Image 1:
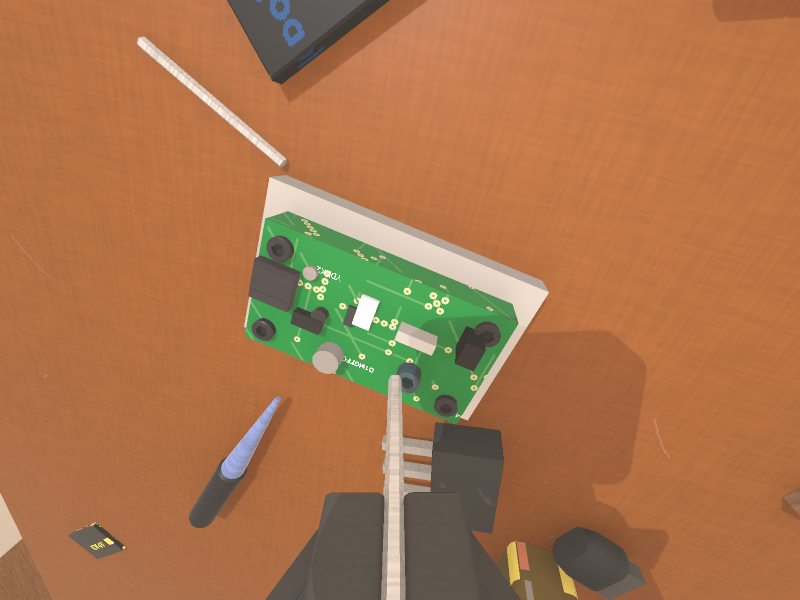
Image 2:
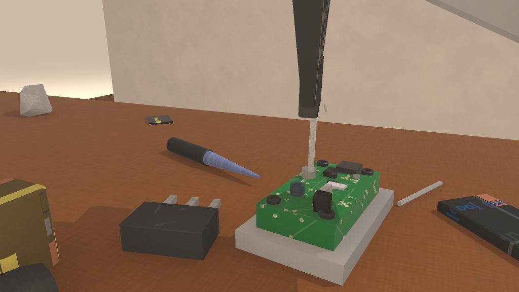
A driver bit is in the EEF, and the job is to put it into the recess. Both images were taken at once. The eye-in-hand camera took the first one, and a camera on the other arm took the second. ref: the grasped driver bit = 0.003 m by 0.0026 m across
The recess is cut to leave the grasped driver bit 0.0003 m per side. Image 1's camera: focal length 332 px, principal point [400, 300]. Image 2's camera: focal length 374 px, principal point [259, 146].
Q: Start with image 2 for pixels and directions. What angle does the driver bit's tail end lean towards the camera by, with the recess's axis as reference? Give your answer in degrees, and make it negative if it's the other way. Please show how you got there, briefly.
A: If it were straight, the driver bit would be seen about 69° from end-on
It's seen about 58° from end-on
Its tail end leans 69 - 58 = 11° closer to the camera, so its tip points farther from the camera
So: 11
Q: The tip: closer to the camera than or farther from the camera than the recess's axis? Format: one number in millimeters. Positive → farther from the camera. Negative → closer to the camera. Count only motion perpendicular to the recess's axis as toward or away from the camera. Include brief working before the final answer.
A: Image 2: tip at [310, 171], recess at [297, 184]
Image 1: tip at [394, 379], recess at [406, 383]
Let g be the gap along the axis, d the offset away from image 2's camera, and s the offset to the right in image 2
s ≈ 5.6 mm
In image 2 it looks 6.0 mm out along the axis: 0.92 g + 0.39 d - 0.01 s = 6.0
In image 1 it looks -2.9 mm across the axis (right is positive): -0.96 d - 0.27 s = -2.9
Solving: g = 6.0 mm, d = 1.4 mm
So: 1.4
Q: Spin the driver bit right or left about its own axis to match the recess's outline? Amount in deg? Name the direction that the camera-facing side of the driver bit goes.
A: Left, 20°
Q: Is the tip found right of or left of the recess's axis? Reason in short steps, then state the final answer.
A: Tip at [310, 171], recess at [297, 184]
Gap along the axis ≈ 5.9 mm
Pushed straight in, it lands at [310, 183]
Its miss has a component of 12.5 px right
Scale that way ≈ 2.22 px/mm
Offset = 12.5 / 2.22 = 5.6 mm
So: Right
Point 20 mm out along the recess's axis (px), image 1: [391, 444]
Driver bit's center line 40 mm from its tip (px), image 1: [393, 571]
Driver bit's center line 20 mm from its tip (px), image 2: [313, 131]
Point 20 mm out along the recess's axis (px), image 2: [298, 141]
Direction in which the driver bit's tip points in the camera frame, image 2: [0.01, 0.88, 0.47]
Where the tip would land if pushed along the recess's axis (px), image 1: [399, 364]
